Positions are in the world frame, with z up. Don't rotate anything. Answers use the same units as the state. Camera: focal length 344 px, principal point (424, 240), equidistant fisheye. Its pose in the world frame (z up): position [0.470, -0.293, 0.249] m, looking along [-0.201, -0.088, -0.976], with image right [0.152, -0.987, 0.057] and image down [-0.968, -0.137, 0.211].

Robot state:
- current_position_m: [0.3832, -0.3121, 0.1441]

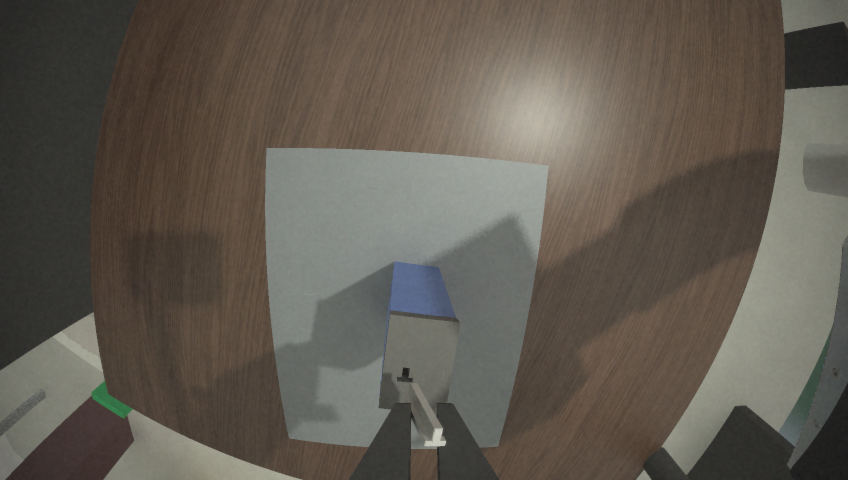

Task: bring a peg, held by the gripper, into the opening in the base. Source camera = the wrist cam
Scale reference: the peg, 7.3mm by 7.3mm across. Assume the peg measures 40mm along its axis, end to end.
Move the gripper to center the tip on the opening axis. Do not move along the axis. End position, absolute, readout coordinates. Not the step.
[0.3826, -0.3101, 0.1442]
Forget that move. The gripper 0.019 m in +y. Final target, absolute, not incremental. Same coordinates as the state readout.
[0.3832, -0.2931, 0.1441]
